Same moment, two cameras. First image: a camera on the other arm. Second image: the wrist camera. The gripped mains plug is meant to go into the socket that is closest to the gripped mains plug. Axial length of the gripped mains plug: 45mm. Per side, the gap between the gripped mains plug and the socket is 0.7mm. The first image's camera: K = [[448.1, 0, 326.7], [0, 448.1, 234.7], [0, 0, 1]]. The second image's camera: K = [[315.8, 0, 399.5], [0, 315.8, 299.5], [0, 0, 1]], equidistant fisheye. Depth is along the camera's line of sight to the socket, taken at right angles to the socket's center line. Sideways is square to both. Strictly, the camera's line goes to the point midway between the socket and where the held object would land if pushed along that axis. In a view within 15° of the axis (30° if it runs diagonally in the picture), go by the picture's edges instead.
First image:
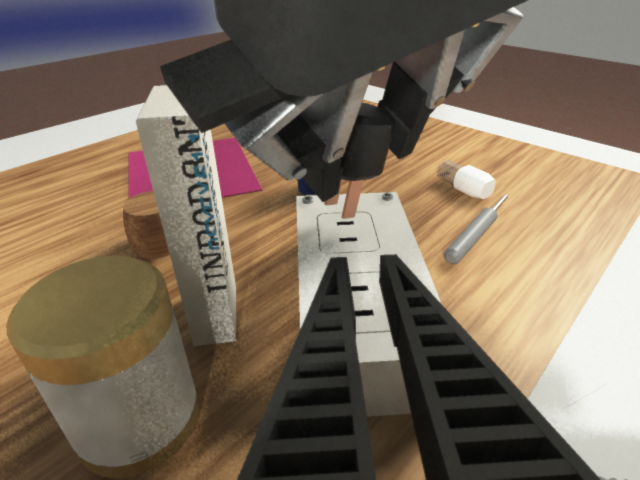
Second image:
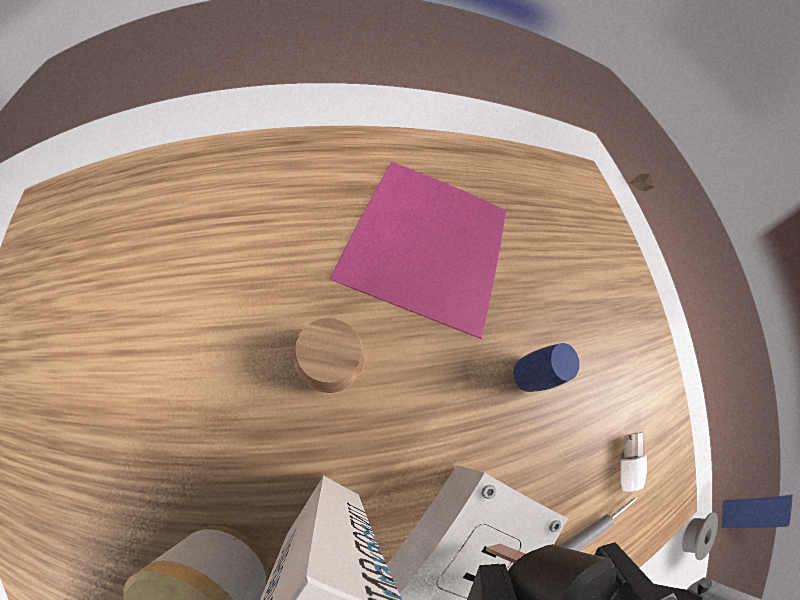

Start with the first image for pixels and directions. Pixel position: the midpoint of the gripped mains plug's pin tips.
(339, 211)
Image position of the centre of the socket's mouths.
(346, 231)
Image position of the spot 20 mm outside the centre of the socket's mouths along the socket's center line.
(347, 190)
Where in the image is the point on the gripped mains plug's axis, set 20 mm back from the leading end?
(348, 168)
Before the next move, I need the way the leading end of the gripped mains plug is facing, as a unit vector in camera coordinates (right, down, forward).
[-0.18, 0.86, 0.48]
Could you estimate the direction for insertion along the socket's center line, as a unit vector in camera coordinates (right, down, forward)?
[0.01, 0.82, 0.57]
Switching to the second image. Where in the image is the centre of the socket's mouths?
(481, 565)
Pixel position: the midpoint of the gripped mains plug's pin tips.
(490, 561)
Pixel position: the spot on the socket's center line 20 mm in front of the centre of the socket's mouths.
(506, 585)
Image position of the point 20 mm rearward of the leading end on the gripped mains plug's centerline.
(529, 579)
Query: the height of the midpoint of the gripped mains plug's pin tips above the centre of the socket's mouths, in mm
8
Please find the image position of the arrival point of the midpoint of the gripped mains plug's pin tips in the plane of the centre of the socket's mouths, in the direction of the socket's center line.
(480, 554)
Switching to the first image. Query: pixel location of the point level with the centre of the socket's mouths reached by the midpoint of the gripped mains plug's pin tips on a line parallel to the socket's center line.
(338, 226)
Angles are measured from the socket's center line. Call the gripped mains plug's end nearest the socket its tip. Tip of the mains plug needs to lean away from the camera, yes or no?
Yes
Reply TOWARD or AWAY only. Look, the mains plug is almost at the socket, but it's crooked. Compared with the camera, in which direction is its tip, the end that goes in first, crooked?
TOWARD
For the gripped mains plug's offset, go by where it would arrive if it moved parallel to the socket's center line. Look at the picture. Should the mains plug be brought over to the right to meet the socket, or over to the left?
right
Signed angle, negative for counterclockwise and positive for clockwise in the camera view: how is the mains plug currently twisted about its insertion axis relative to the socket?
-31°
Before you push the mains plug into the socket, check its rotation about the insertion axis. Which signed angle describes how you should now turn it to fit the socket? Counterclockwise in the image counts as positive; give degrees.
-31°
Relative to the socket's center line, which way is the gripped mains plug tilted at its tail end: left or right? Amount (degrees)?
11° right
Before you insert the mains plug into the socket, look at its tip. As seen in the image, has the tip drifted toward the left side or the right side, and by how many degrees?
The left side, 11 degrees
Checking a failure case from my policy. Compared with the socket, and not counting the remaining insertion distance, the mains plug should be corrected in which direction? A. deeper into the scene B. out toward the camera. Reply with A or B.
B
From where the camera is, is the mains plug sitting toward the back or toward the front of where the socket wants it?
back
